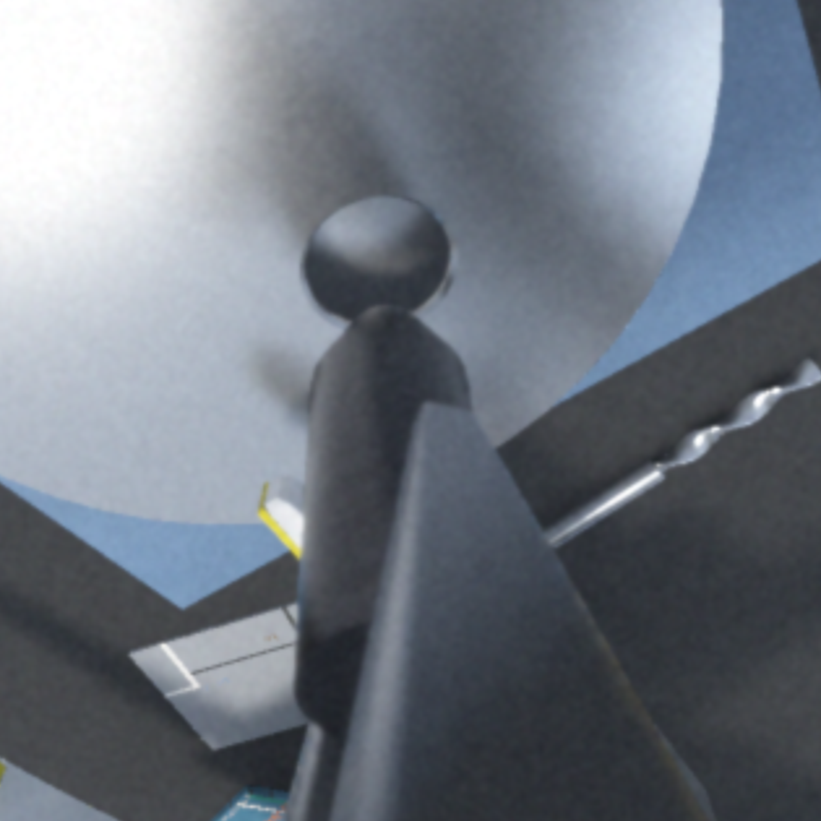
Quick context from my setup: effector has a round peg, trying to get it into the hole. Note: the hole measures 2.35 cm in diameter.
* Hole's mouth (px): (379, 268)
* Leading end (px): (386, 339)
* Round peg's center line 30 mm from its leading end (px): (393, 470)
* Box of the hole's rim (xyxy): [305, 199, 452, 330]
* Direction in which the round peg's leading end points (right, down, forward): [-0.01, -0.65, 0.76]
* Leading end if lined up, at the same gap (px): (391, 311)
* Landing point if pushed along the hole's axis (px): (374, 295)
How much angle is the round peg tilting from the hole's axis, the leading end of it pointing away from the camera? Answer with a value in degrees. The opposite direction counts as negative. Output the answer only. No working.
+4
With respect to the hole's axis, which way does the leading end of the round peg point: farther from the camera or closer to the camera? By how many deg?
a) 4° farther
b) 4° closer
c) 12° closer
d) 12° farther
a
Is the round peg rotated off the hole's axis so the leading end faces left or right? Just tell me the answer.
Right
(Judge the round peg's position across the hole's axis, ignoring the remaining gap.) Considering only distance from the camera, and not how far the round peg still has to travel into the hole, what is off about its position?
It is too far from the camera
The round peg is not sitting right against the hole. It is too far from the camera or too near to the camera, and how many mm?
Too far from the camera, by 4.6 mm.
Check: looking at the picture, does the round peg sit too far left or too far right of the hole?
Too far left
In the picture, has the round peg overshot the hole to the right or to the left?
It has overshot to the left.
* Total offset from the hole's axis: 4.9 mm
